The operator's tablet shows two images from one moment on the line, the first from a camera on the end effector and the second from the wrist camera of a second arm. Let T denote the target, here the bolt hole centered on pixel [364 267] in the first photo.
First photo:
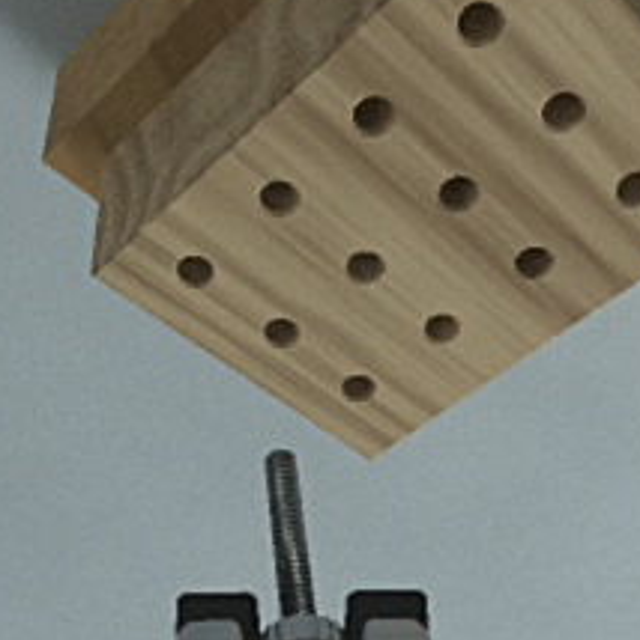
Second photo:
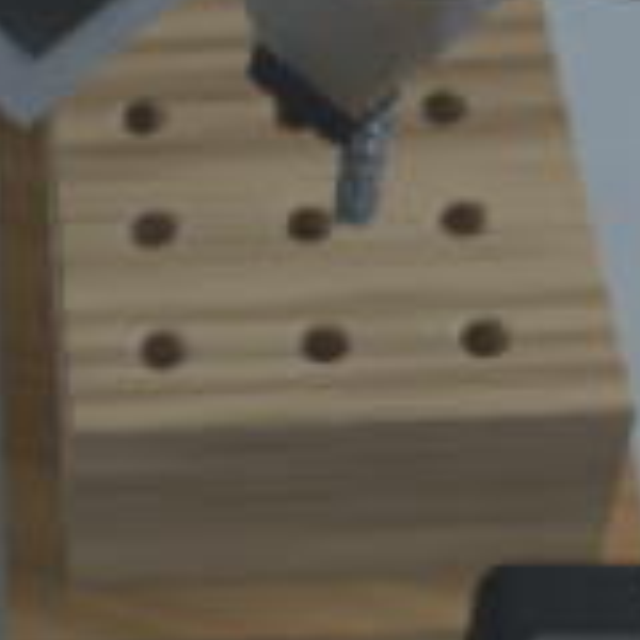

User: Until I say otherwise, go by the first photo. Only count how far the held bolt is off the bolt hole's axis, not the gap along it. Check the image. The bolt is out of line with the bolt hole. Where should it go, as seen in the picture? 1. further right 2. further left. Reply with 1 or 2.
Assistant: 1
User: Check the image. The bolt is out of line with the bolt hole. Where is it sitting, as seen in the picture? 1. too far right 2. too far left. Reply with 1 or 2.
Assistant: 2
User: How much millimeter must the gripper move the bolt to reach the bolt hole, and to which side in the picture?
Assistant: 12.1 mm to the right
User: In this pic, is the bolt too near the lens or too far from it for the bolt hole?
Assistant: Too far
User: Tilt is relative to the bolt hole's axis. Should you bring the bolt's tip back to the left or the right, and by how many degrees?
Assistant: The right, 3°
